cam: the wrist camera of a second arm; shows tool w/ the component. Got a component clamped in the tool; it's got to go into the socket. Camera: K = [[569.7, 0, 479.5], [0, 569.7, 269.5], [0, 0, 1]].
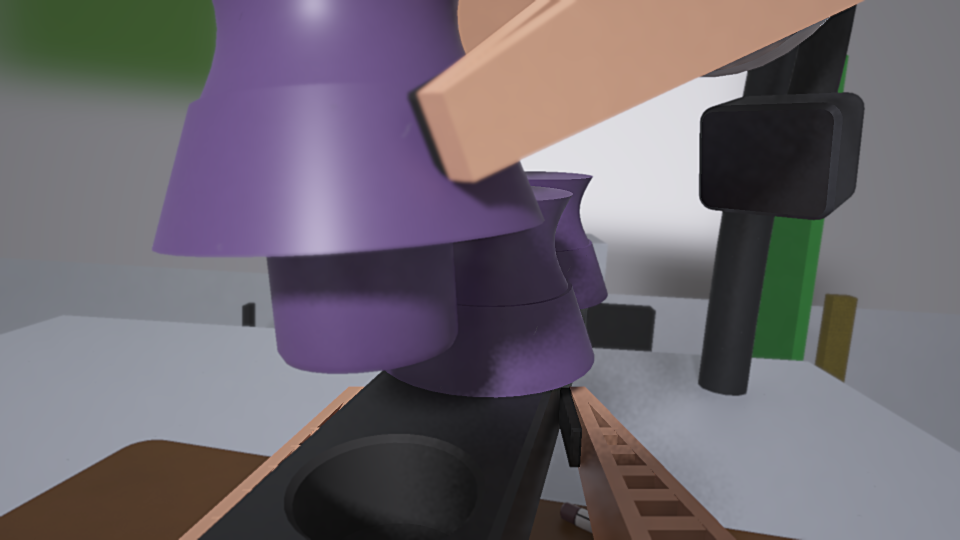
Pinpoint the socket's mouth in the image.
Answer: [387, 484]
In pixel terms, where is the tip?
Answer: [370, 344]
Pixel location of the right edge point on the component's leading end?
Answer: [453, 336]
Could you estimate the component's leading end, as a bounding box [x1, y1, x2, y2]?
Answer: [283, 322, 453, 373]
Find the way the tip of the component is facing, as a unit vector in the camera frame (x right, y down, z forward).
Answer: [0.05, 0.98, 0.17]
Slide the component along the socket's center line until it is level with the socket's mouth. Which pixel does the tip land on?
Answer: [375, 468]
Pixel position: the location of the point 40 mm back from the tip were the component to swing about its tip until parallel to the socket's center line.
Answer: [360, 32]
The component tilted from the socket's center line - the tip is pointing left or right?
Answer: Right
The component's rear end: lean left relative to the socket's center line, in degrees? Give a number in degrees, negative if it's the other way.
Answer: 3
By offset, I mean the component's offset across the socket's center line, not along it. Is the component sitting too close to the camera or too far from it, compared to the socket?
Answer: Too far
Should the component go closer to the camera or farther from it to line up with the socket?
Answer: Closer
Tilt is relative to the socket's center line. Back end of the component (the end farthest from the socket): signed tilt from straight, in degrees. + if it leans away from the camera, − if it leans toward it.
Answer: 5°
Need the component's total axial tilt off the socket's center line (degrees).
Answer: 5 degrees
